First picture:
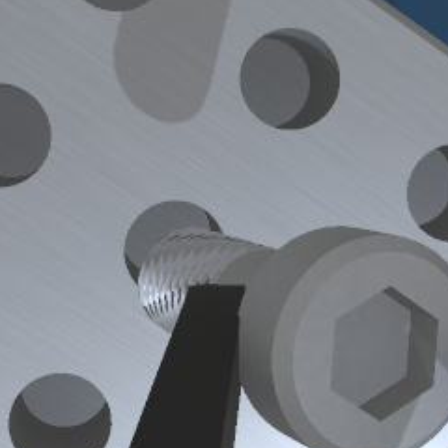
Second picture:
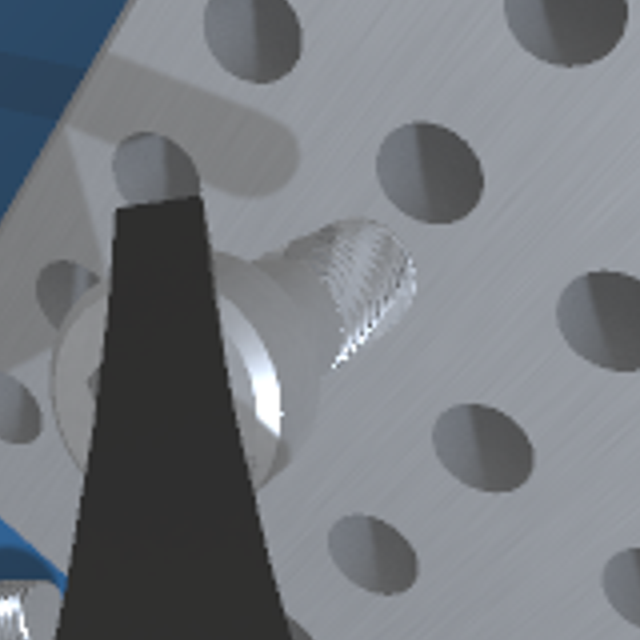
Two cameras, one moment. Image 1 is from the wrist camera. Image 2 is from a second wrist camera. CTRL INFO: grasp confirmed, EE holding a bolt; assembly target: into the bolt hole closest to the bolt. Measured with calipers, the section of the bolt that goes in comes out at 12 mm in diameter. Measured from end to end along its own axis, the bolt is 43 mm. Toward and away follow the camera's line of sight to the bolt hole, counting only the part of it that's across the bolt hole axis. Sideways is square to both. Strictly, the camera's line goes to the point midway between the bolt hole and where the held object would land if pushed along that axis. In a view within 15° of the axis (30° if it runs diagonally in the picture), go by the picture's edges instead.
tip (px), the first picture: (187, 281)
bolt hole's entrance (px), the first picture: (175, 251)
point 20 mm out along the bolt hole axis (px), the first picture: (185, 270)
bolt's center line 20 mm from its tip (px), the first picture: (264, 309)
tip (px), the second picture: (360, 274)
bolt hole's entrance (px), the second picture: (428, 174)
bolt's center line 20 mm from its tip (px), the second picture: (281, 323)
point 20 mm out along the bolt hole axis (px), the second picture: (365, 258)
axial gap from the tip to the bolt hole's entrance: 23 mm
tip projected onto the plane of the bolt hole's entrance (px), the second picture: (435, 175)
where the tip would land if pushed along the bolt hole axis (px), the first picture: (175, 257)
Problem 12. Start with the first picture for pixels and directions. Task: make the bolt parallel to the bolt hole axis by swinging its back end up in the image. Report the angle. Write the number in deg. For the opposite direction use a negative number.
1
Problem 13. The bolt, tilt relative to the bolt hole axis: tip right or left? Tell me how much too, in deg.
left, 17°
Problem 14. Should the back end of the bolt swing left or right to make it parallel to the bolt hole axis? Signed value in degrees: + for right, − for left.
-17
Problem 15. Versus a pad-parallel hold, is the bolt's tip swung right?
no
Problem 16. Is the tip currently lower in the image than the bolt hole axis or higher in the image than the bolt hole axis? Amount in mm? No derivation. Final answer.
lower, 1 mm
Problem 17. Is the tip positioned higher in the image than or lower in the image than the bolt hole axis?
lower
